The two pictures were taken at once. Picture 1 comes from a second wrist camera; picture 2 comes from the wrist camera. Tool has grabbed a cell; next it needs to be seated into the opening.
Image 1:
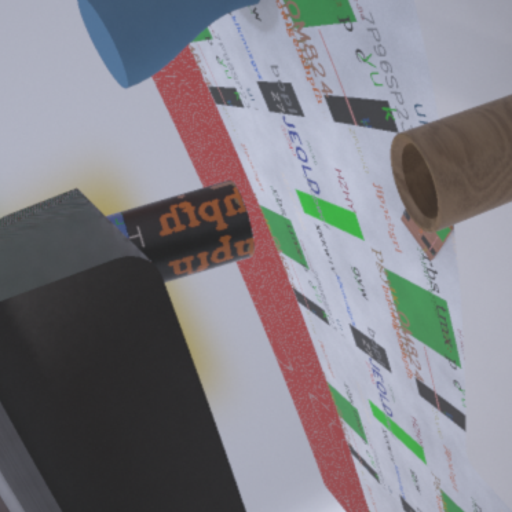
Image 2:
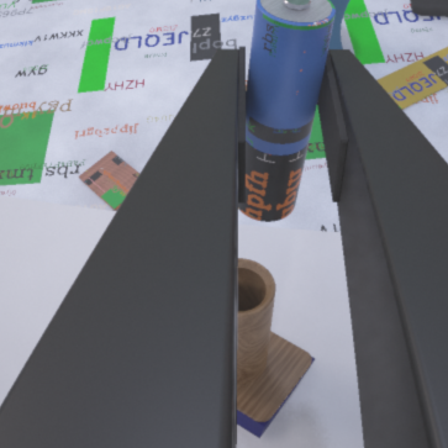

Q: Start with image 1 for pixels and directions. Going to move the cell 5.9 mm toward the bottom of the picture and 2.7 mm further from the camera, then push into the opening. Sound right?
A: Not yet. Swing the cell's back end 3° toward the bottom of the picture and 2° further from the camera, pivoting on its tip. Then make that move, and guide it straight in.

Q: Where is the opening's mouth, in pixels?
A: [414, 183]

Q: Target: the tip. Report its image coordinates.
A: [242, 217]

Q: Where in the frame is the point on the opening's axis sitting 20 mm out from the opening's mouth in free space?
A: [342, 209]

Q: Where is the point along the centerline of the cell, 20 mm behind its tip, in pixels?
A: [159, 242]

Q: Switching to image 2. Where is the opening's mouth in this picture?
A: [238, 285]

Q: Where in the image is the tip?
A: [264, 199]

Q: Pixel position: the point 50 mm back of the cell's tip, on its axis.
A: [287, 58]

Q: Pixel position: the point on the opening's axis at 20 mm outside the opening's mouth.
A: [240, 250]

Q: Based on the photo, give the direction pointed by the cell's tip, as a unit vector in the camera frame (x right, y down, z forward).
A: [-0.09, 0.79, 0.61]

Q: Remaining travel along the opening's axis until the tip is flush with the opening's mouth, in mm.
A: 44.3 mm

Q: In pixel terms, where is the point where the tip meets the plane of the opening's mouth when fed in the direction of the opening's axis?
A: [257, 286]

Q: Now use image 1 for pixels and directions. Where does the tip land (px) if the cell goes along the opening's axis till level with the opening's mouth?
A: [410, 158]

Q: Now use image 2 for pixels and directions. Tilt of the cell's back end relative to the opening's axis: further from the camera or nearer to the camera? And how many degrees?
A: nearer, 1°
